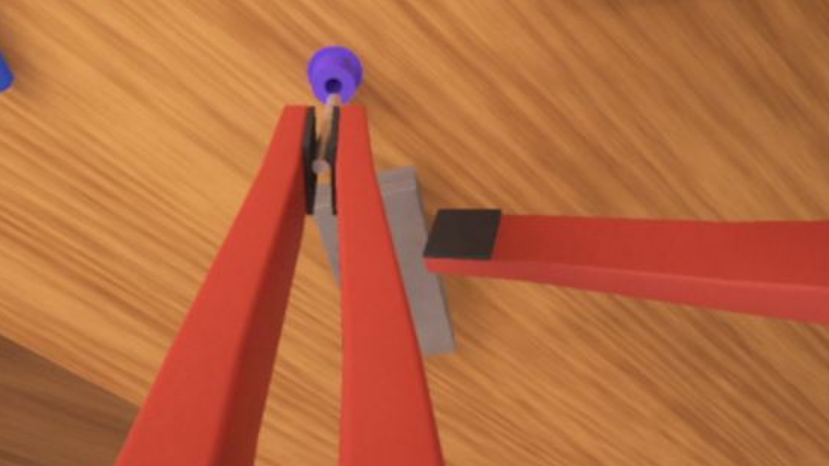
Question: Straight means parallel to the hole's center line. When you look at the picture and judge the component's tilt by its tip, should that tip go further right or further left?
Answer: The tip should go further left.
